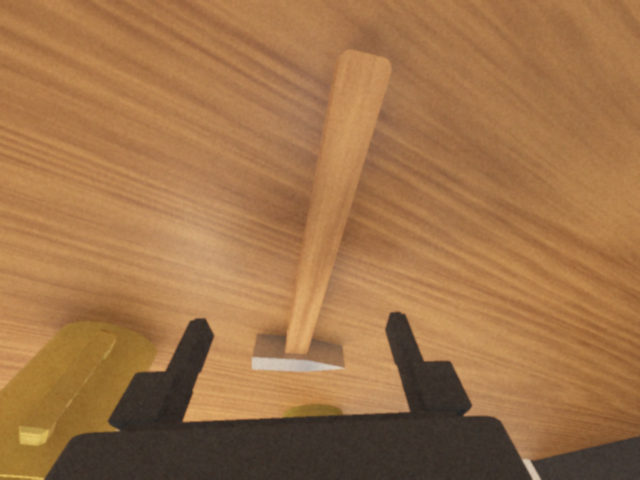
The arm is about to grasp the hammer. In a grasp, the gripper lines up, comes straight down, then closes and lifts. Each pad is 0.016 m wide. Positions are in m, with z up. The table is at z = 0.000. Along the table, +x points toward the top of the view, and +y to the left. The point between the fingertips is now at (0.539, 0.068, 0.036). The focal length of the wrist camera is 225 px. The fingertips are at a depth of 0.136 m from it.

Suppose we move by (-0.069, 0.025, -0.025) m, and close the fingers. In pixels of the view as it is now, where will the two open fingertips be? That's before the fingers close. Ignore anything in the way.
(214, 347) and (336, 343)

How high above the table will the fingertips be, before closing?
0.011 m

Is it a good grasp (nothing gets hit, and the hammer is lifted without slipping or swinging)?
Yes

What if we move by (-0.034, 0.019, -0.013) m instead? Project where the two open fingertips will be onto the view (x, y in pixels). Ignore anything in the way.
(204, 337) and (348, 332)

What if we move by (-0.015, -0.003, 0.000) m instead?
(221, 340) and (386, 334)
